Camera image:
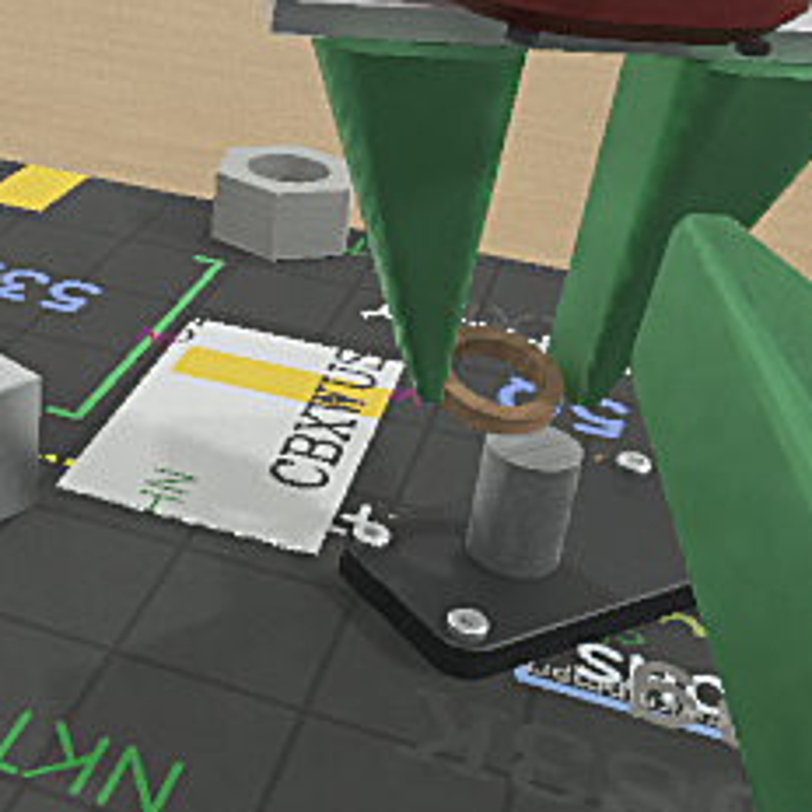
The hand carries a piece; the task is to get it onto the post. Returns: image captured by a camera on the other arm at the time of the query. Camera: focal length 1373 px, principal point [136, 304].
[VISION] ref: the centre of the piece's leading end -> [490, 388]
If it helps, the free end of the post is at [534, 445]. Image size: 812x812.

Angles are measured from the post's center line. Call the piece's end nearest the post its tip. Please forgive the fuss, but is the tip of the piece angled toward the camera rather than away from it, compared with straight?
No
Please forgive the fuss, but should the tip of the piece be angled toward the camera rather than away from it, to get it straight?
Yes
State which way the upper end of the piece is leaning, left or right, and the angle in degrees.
Right, 10 degrees
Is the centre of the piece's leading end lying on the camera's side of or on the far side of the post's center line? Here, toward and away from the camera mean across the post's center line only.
far side
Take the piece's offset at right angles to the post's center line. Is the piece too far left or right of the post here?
left
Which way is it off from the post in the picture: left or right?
Left
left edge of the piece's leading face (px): [426, 366]
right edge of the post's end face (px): [583, 455]
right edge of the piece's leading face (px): [555, 409]
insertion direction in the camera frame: [-0.06, 0.90, 0.43]
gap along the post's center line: 6.3 mm
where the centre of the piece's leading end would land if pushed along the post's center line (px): [484, 418]
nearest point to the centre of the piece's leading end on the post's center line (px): [540, 414]
